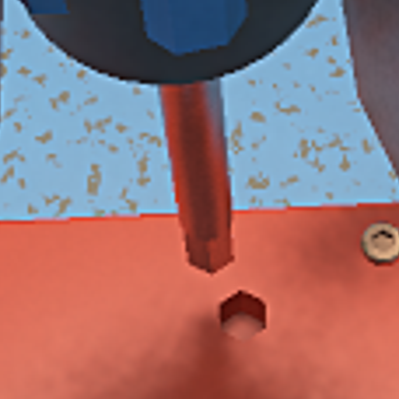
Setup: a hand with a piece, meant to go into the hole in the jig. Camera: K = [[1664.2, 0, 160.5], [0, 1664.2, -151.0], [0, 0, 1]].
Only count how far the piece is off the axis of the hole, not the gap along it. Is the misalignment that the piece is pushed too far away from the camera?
Yes
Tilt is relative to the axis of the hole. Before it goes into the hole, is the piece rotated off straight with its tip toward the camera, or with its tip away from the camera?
It's rotated with its tip away from the camera.
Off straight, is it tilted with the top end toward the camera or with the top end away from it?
Top toward
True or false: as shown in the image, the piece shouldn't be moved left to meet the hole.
True
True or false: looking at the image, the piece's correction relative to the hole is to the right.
True
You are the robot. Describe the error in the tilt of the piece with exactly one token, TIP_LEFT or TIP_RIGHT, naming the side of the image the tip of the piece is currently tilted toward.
TIP_RIGHT
